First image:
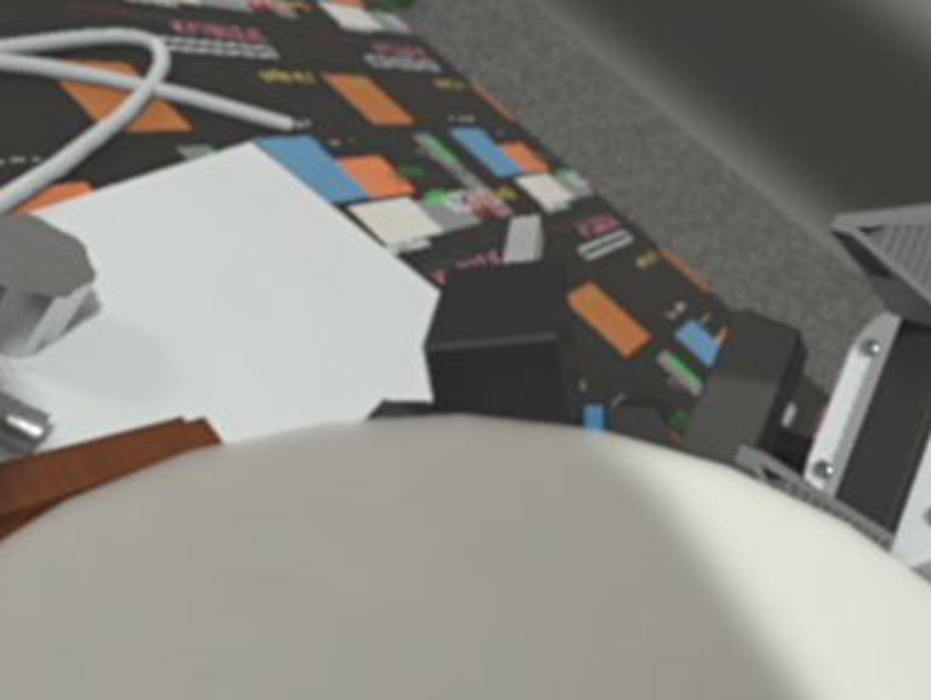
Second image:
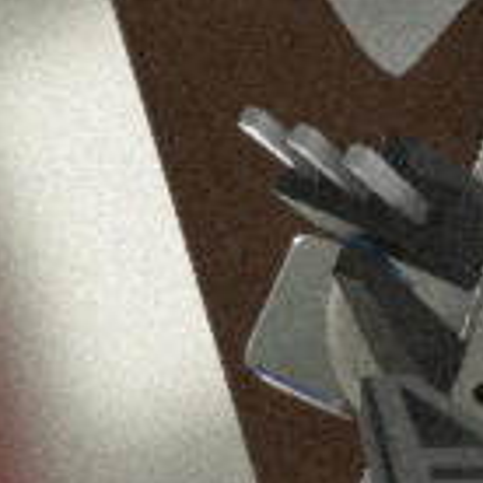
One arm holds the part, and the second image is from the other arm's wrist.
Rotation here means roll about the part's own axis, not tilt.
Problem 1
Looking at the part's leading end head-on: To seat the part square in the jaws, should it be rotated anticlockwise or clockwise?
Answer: anticlockwise
